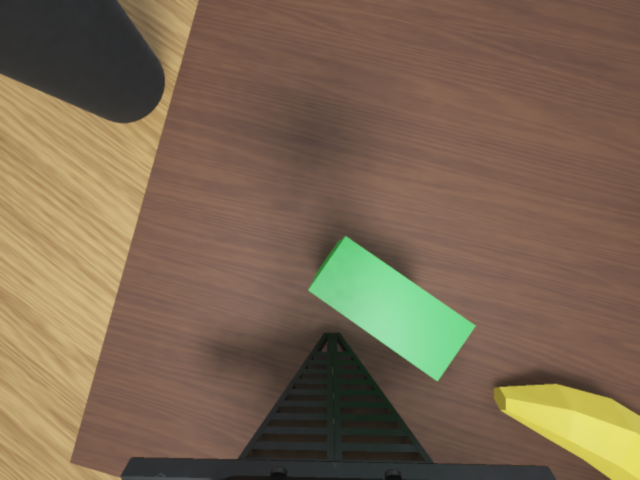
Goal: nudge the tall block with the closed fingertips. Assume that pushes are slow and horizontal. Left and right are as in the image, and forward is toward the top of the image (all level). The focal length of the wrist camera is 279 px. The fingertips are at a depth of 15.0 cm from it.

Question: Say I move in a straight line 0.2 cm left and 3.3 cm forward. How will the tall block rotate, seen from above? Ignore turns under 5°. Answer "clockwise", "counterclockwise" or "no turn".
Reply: clockwise

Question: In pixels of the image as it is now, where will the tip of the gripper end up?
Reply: (328, 273)
